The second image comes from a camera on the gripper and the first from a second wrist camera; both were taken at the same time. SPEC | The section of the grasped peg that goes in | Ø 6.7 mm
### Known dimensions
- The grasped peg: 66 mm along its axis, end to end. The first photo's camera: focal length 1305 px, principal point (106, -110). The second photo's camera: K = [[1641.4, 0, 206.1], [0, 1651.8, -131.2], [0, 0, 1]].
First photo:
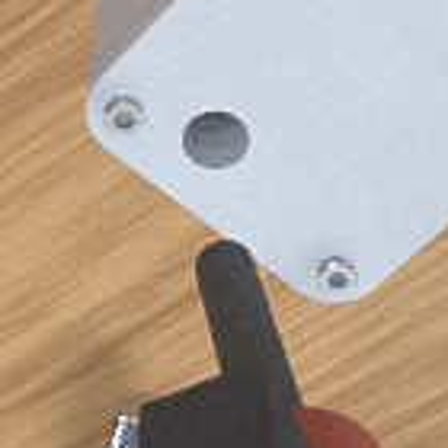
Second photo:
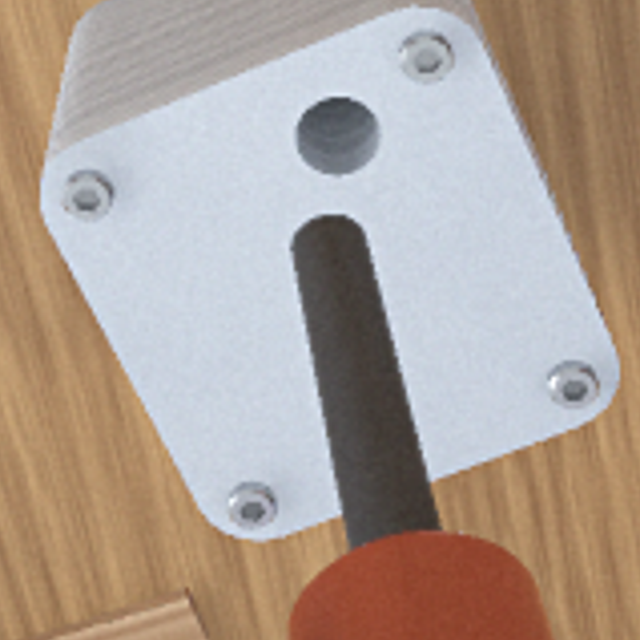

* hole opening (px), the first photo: (215, 140)
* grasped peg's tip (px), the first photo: (223, 265)
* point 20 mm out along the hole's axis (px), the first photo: (221, 237)
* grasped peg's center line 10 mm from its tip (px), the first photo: (238, 313)
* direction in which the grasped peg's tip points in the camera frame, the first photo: [-0.06, -0.22, 0.97]
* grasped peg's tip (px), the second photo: (328, 242)
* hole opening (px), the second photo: (338, 136)
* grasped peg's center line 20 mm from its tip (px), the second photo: (367, 414)
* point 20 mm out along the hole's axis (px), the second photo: (353, 241)
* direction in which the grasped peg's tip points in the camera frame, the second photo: [-0.08, -0.45, 0.89]
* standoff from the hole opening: 21.6 mm
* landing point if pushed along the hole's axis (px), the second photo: (314, 128)
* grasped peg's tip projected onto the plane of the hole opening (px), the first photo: (217, 157)
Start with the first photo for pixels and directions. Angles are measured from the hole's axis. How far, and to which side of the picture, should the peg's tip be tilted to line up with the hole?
7° to the right
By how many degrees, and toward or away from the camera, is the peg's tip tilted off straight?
8 degrees, away from the camera.
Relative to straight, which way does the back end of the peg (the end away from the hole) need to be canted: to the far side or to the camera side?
Far side
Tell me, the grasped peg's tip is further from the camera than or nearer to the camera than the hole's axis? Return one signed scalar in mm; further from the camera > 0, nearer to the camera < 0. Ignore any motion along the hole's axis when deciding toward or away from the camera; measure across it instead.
2.5
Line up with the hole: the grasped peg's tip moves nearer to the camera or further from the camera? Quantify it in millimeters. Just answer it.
2.5 mm nearer
